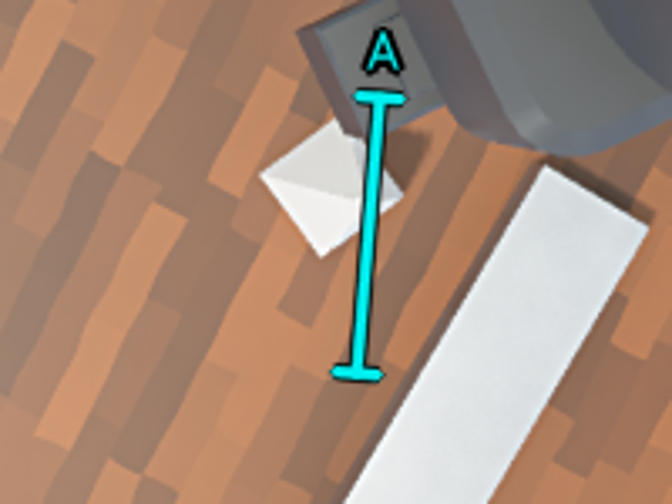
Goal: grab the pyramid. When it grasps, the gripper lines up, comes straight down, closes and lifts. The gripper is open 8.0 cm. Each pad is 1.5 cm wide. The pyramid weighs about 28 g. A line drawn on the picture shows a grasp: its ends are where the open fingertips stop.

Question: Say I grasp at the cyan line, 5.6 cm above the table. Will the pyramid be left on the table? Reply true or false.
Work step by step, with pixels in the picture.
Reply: Open fingertips: (356, 373) and (379, 97)
Way in: clear.
The fingers overlap it by 2.3 cm from their tips.
Width at the pads: 1.5 cm
Once gripped, the pads press on it about 15° from head-on.
Weight: about 28 g
Center of mass: (340, 189), 0.2 cm horizontally from the middle of where it's gripped
The pads can hold that.
Answer: false
